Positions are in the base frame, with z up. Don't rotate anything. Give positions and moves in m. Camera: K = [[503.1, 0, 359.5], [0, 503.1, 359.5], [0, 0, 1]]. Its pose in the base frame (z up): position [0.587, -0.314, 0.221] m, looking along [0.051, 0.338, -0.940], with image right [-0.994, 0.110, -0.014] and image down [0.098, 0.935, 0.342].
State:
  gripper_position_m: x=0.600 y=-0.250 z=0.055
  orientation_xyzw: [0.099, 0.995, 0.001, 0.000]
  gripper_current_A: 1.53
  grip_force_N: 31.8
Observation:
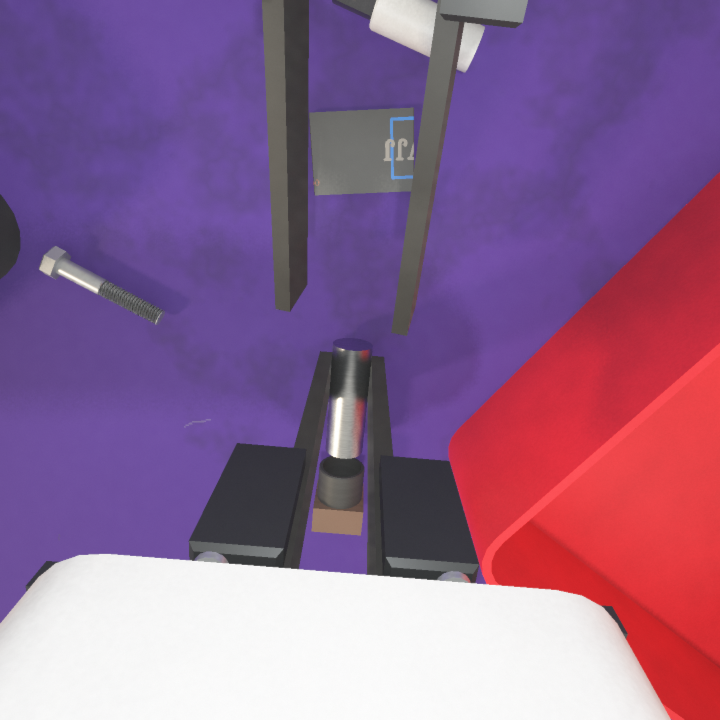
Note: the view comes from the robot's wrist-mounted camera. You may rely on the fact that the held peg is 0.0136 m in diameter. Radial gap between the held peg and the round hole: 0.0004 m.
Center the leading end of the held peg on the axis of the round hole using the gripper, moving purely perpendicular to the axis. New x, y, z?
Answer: x=0.600 y=-0.250 z=0.055
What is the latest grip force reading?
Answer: 31.8 N
